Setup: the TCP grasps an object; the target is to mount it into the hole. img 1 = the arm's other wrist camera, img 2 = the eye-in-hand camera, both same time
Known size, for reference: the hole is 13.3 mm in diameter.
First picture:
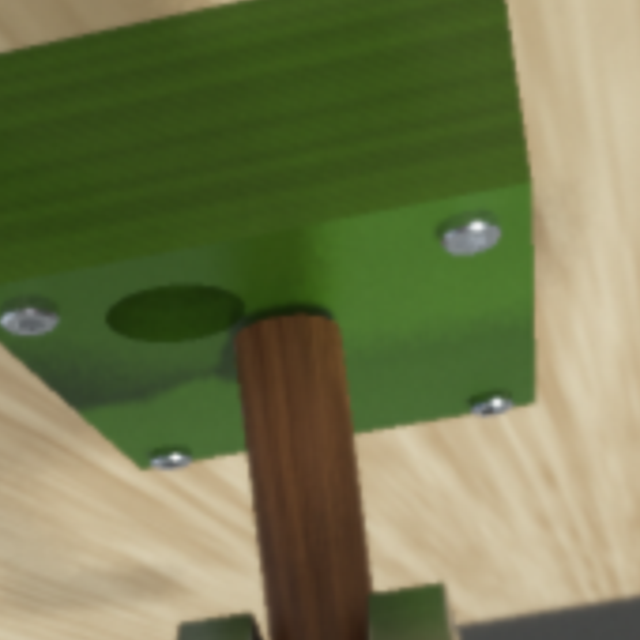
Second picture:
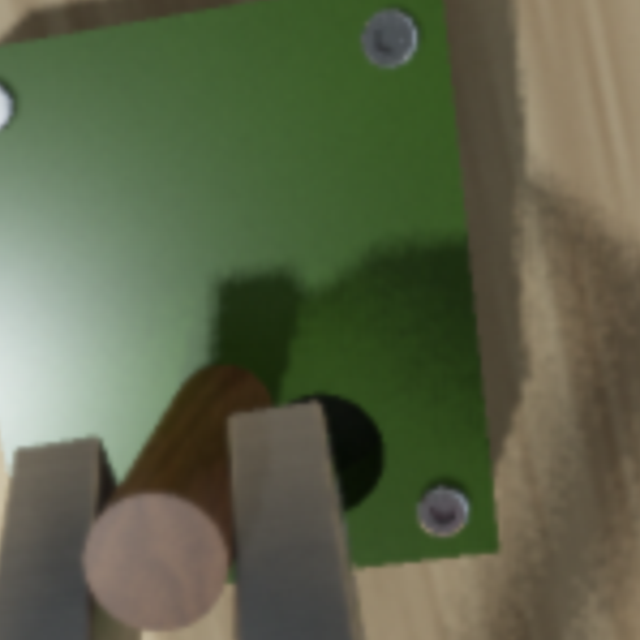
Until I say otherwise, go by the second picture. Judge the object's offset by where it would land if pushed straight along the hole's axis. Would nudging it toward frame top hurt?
Yes
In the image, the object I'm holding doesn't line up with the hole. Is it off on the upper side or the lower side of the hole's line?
upper
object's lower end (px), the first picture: (287, 337)
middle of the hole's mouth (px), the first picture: (175, 314)
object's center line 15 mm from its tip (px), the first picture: (305, 486)
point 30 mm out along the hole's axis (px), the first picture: (211, 625)
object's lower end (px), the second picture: (222, 414)
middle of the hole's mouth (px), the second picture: (321, 456)
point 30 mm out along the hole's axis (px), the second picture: (308, 539)
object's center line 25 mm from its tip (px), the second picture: (195, 475)
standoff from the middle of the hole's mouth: 1.7 mm
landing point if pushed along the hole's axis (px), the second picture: (224, 411)
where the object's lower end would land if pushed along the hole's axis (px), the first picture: (285, 321)
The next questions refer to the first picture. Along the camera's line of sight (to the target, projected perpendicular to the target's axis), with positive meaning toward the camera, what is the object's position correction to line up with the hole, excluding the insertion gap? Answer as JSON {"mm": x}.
{"mm": 4.3}
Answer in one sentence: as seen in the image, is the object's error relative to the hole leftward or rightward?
Its error is rightward.
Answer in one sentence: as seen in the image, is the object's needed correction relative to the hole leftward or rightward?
Its needed correction is leftward.
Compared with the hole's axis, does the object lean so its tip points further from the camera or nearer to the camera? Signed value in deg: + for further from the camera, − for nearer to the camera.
0.0
